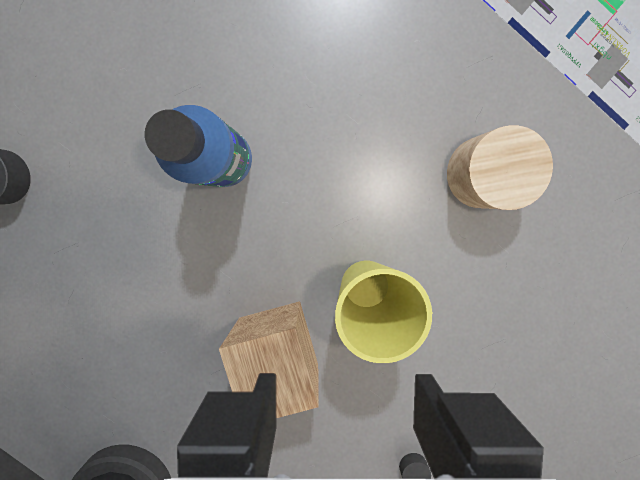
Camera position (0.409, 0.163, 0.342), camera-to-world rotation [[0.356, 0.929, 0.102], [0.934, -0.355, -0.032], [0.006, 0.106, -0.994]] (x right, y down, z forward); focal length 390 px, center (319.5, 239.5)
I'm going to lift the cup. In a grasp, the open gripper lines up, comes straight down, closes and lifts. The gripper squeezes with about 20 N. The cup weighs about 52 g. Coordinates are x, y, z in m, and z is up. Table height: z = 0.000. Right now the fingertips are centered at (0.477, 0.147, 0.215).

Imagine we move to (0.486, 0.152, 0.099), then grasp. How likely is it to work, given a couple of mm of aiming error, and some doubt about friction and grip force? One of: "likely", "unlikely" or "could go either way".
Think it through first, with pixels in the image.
Open fingertips: (307, 317) and (380, 317)
Their height above the table: 0.099 m
Way in: clear.
Between the pads: nothing. They close 0.006 m short of it.
Answer: unlikely

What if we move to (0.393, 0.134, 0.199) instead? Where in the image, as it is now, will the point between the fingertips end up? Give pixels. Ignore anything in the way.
(227, 185)

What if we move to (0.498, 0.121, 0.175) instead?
(300, 416)

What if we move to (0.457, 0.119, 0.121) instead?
(276, 303)

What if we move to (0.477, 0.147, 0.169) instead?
(338, 349)
